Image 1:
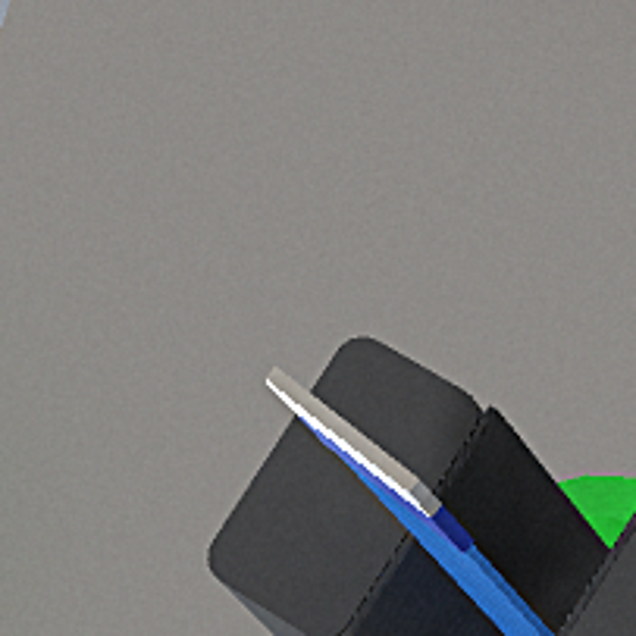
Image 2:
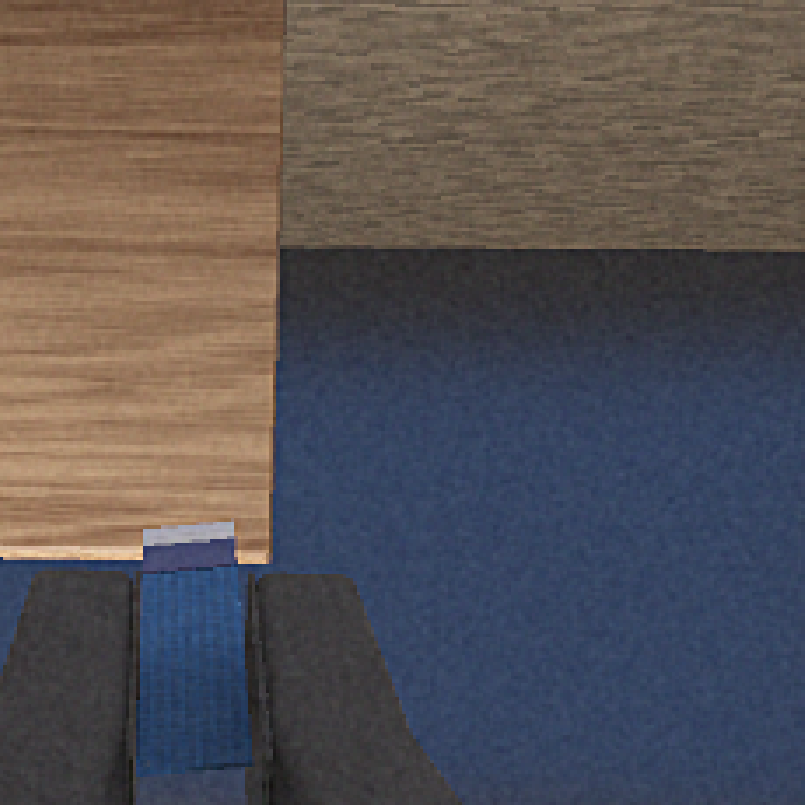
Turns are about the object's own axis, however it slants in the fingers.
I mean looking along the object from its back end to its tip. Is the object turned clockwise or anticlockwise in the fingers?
anticlockwise
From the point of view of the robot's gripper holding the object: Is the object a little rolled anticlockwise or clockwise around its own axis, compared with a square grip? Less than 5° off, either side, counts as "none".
anticlockwise
